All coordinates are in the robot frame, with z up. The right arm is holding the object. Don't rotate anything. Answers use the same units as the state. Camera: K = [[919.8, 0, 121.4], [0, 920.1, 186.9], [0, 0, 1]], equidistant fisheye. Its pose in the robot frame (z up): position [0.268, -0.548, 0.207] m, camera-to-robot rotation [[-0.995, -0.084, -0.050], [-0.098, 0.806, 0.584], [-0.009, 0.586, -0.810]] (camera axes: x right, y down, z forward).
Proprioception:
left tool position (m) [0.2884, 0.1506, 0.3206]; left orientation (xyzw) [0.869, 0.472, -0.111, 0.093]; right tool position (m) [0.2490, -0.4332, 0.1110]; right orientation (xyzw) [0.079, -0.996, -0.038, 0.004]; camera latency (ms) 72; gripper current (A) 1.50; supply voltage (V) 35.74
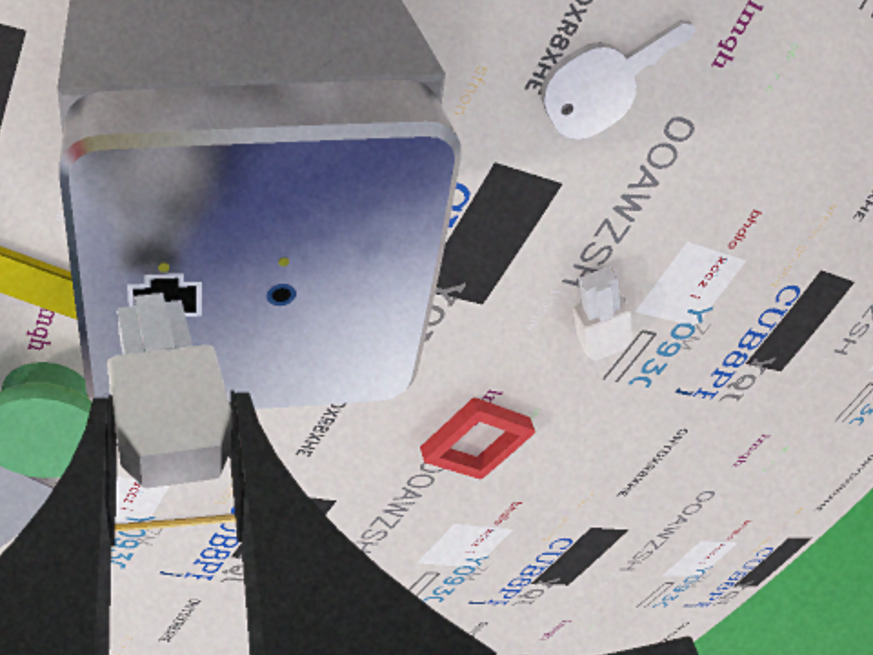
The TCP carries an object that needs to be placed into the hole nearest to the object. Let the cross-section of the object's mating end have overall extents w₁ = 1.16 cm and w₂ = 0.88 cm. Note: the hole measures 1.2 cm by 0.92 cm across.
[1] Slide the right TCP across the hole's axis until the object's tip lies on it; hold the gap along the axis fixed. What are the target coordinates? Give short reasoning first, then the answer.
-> Now at [0.2490, -0.4332, 0.1110]
Move by [-0.0034, 0.0028, 0.0000]
x: 0.2490 - 0.0034 = 0.2456
y: -0.4332 + 0.0028 = -0.4304
z: 0.1110 + 0.0000 = 0.1110
=> [0.2456, -0.4304, 0.1110]
